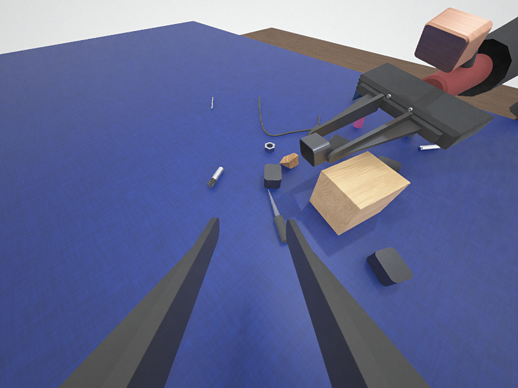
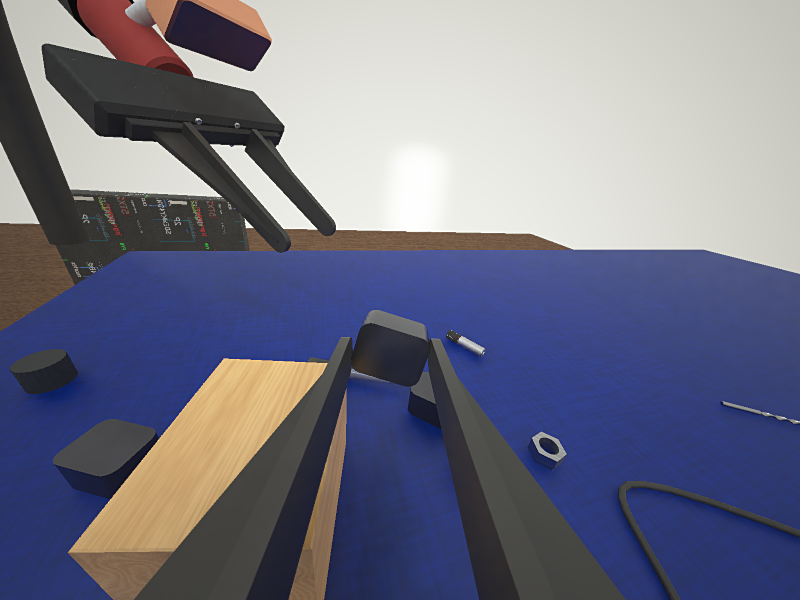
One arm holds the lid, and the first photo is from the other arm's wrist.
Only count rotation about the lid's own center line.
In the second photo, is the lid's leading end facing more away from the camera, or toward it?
Away

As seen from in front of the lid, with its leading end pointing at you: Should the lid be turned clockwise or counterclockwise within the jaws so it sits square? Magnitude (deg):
Clockwise, 16 degrees

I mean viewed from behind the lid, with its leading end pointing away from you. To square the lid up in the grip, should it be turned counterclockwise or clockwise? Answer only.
Counterclockwise
